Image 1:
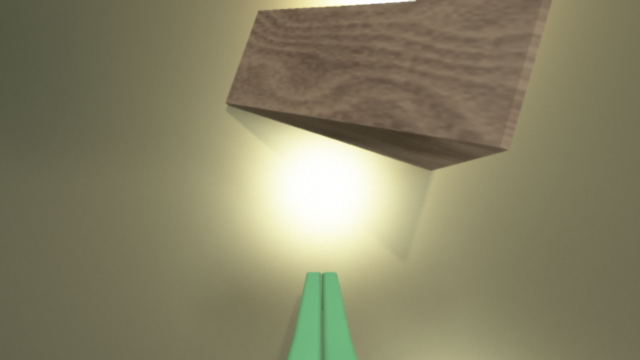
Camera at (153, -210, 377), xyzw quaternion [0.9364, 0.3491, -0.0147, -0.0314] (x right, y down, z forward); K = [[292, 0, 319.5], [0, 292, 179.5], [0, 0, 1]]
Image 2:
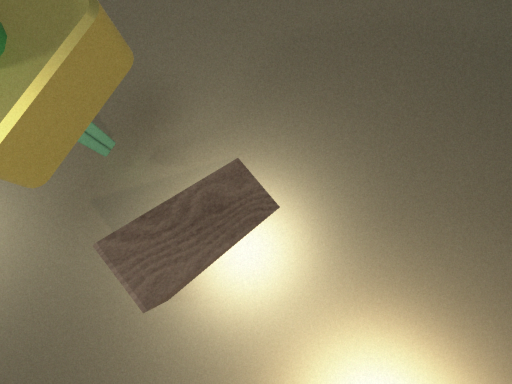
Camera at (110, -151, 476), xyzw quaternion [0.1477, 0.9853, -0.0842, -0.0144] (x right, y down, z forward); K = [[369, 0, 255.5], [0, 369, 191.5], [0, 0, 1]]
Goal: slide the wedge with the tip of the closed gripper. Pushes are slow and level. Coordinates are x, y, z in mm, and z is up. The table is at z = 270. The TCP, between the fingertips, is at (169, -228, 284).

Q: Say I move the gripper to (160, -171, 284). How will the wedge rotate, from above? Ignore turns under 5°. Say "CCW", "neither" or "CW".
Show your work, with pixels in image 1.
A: The push goes from (321, 278) to (416, 121).
In image 1, it goes mostly up.
The center of mass is at (381, 85).
The push's line passes right of the center of mass.
Pushing up, right of the center of mass, turns it counterclockwise.
Answer: CCW
